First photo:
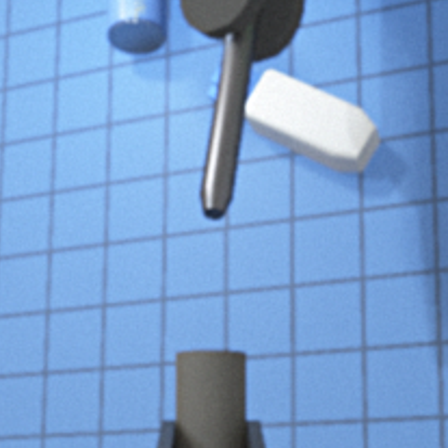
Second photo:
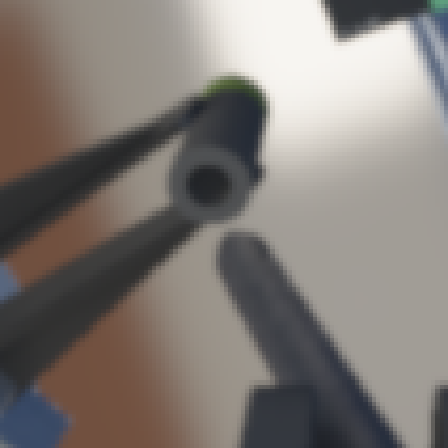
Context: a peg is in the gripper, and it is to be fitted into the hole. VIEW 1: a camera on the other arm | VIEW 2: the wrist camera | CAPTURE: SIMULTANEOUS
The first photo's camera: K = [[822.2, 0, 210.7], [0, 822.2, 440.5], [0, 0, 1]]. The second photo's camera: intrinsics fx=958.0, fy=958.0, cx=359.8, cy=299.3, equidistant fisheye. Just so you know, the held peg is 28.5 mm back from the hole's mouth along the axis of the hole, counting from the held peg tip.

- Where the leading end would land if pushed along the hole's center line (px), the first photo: [213, 358]
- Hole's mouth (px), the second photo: [209, 186]
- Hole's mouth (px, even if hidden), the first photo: [211, 353]
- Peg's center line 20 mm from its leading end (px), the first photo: [226, 131]
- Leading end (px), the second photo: [235, 246]
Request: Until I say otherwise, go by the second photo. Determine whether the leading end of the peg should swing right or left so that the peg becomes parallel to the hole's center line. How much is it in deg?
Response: 17 deg right
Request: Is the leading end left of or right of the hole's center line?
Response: Right
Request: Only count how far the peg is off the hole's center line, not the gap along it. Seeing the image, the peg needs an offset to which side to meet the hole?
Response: The left
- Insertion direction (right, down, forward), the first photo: [0.00, 1.00, 0.00]
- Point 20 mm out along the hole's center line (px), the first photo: [211, 245]
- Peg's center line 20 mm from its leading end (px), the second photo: [278, 318]
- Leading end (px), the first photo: [213, 214]
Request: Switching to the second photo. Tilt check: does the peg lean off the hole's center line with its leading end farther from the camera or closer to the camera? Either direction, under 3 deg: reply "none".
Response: Farther
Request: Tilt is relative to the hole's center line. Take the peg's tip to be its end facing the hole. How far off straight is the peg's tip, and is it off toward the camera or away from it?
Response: 11°, away from the camera
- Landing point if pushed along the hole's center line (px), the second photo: [257, 153]
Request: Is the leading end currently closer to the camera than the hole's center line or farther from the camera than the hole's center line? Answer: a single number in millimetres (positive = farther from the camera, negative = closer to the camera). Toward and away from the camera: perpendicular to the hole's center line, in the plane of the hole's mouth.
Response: -7
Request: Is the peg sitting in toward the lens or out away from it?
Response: in
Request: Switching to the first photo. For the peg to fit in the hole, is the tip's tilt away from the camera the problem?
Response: No
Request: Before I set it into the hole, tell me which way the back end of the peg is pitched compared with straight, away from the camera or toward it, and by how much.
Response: Away from the camera by 19°
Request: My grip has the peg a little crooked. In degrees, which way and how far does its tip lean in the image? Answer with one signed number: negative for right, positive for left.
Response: 8°
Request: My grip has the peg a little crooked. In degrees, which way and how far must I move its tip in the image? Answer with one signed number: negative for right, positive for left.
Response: -8°
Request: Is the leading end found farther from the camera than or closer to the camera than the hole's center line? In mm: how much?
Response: 9 mm farther
